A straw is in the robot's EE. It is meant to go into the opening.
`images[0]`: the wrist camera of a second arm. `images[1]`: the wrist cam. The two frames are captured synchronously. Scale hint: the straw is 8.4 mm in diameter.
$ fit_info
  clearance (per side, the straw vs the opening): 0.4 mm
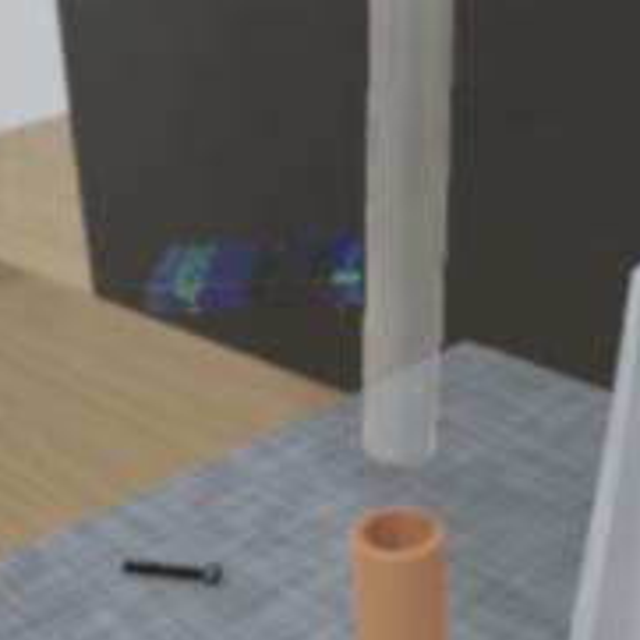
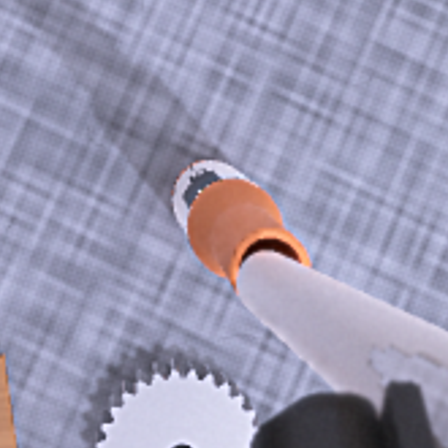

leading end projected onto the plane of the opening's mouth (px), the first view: (403, 522)
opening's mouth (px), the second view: (270, 270)
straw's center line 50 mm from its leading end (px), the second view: (343, 334)
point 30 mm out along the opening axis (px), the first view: (386, 305)
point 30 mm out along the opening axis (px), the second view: (306, 312)
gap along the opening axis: 0.0109 m
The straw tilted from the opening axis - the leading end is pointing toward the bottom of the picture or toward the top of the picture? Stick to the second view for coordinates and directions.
down
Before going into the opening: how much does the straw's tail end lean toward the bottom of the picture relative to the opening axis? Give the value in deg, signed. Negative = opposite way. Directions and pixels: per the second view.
-4
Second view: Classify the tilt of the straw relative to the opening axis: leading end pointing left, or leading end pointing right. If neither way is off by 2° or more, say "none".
none
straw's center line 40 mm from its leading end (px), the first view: (409, 123)
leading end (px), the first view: (399, 446)
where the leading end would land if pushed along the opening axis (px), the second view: (257, 270)
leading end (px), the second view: (267, 283)
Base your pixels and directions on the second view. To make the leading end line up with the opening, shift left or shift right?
right
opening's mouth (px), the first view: (397, 530)
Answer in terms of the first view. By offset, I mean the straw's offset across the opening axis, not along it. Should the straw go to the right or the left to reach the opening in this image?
The left
